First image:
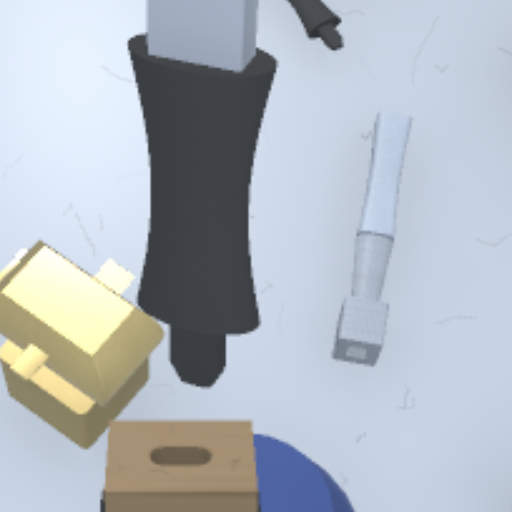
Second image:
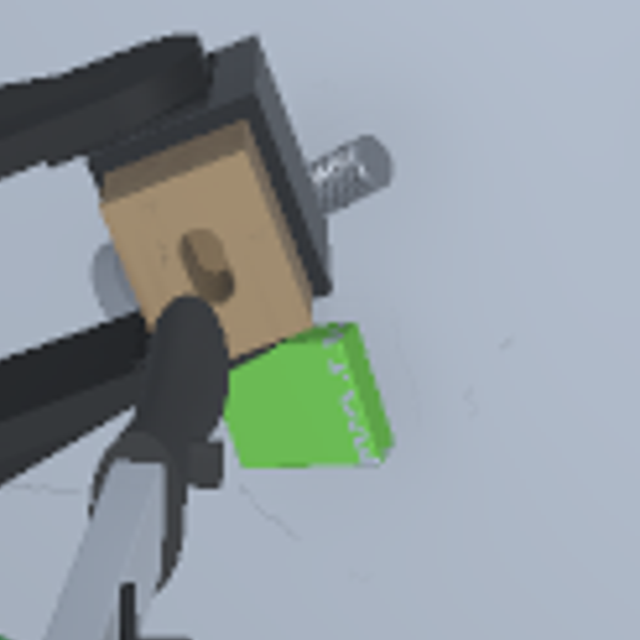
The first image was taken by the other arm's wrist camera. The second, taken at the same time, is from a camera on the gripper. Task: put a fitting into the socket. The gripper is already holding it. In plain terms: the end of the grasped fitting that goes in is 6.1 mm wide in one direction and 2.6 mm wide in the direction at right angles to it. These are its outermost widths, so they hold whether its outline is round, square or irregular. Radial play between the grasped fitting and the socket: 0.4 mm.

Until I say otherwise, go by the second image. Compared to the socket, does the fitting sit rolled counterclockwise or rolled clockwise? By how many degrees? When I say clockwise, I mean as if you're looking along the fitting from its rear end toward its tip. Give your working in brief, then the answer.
Across its tip, its midline runs from (193, 329) to (212, 330)
Matched to the socket, that would run from (194, 332) to (211, 326)
So it's rolled about 23° clockwise
Final answer: Clockwise, 23°
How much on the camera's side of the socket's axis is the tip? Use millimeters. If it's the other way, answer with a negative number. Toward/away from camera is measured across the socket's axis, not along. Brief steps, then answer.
The second image: tip at (202, 329), socket at (207, 268)
The first image: tip at (196, 380), socket at (180, 455)
Let g be the gap along the axis, d the offset away from the second image's camera, and s the offset to the right in the second image
s ≈ 0.0 mm
In the second image it looks 5.0 mm out along the axis: 0.31 g + 0.95 d = 5.0
In the first image it looks 7.8 mm out along the axis: 0.8 g - 0.25 d + 0.55 s = 7.8
Solving: g = 10.3 mm, d = 1.9 mm
Final answer: -1.9
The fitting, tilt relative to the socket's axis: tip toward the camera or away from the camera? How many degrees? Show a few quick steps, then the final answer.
If it were straight, the fitting would be seen about 20° from end-on
It's seen about 23° from end-on
Its rear end leans 23 - 20 = 3° away from the camera, so its tip points toward the camera
Final answer: Toward, 3°
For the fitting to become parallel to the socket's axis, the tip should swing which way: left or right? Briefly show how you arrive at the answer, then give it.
Tip at (202, 329)
50 mm back along its center line: (99, 624)
If it were straight, that would be at (184, 599)
The difference has a component of 83.4 px left
At about 15.8 px/mm, that's 83.4 / 15.8 = 5.3 mm
Its rear end leans asin(5.3 / 50) = 6° that way, so its tip points right
Final answer: Left
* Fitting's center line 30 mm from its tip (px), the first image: (200, 107)
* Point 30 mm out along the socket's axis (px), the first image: (181, 200)
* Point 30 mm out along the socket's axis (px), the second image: (198, 396)
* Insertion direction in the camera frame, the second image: [0.09, -0.47, 0.88]
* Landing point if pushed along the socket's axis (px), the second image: (205, 288)
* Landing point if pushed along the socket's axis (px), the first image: (195, 459)
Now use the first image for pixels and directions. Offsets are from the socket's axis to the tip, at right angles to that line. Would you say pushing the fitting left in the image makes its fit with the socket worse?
No
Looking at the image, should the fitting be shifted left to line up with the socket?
Yes
